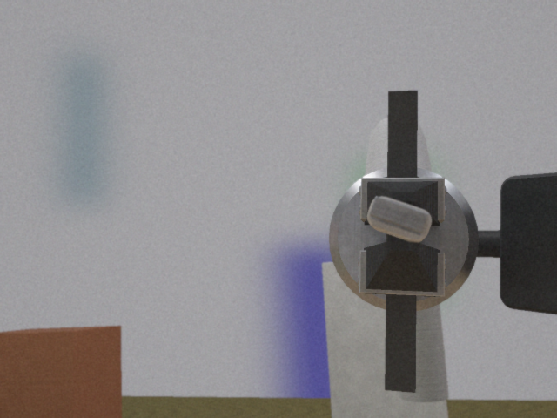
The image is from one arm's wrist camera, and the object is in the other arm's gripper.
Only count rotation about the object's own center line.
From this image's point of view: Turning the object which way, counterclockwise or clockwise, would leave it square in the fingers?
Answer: counterclockwise
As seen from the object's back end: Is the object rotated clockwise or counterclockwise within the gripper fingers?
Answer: counterclockwise
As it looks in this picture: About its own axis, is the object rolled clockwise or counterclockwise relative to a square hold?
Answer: clockwise
